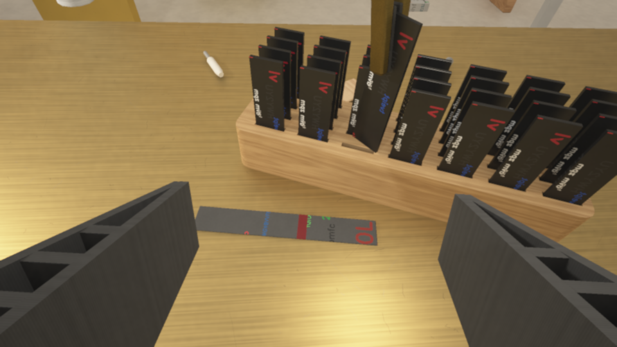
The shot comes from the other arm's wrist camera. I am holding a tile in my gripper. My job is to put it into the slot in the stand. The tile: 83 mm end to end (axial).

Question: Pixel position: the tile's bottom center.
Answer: (364, 143)
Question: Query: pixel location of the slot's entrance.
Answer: (357, 148)
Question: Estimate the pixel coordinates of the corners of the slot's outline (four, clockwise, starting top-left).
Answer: (342, 142), (374, 150), (373, 154), (341, 146)
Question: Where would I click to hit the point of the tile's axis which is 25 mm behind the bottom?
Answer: (373, 114)
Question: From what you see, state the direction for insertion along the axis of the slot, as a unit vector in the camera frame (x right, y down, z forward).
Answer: [-0.04, 0.66, 0.75]
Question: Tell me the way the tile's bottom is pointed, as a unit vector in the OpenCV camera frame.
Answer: [-0.07, 0.62, 0.78]
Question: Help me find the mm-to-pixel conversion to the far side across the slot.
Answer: 1.1
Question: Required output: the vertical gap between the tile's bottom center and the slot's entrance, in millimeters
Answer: 2.0
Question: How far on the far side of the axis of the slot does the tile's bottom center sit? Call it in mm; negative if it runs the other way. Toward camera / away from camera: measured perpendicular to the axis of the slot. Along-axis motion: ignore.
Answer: 3.4
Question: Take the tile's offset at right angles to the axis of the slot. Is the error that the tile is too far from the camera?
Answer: Yes
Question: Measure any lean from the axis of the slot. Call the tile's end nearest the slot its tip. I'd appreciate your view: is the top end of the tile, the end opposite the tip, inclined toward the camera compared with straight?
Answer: Yes
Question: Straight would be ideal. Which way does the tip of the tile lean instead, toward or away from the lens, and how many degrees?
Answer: Away from the lens, 3°
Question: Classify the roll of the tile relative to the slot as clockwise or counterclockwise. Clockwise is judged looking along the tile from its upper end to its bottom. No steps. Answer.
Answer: clockwise
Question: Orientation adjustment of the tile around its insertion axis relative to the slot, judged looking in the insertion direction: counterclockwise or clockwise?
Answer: counterclockwise
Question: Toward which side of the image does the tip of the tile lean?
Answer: Left
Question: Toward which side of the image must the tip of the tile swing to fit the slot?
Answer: Right
